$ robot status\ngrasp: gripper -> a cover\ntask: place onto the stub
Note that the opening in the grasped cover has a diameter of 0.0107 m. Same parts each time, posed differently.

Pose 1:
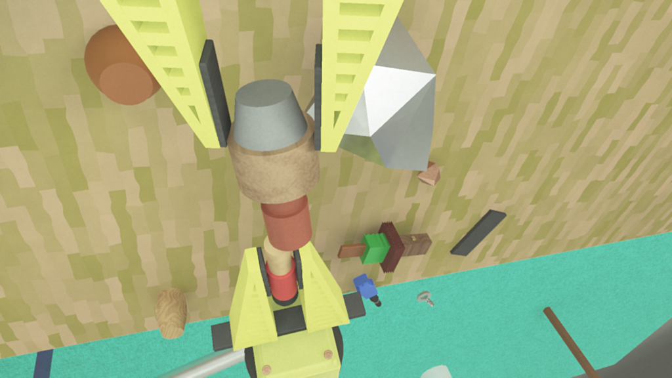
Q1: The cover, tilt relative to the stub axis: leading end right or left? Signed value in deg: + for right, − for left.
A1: 3
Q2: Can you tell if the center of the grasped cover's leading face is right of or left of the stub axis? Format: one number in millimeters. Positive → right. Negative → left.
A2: 6
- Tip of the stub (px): (276,243)
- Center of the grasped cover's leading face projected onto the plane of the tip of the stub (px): (291,242)
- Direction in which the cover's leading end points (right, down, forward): [0.06, 0.76, 0.65]

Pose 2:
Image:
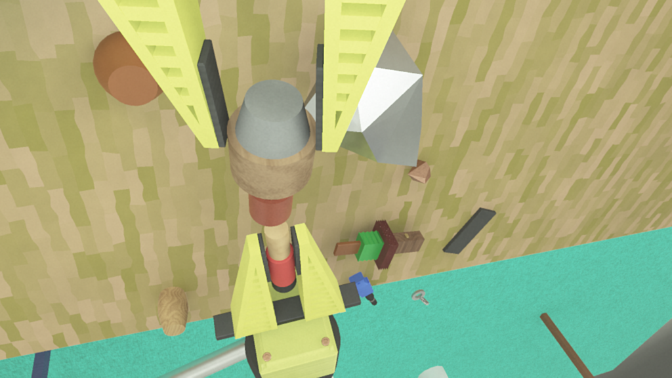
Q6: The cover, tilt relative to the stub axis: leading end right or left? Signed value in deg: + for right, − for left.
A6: -6
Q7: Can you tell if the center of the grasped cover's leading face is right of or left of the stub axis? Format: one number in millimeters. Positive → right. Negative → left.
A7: -1
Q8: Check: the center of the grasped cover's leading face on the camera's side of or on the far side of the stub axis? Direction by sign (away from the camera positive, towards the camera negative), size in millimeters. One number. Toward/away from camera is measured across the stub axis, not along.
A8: 2
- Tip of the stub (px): (276,228)
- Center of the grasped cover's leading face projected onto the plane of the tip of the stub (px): (273,225)
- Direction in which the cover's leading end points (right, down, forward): [-0.14, 0.55, 0.83]
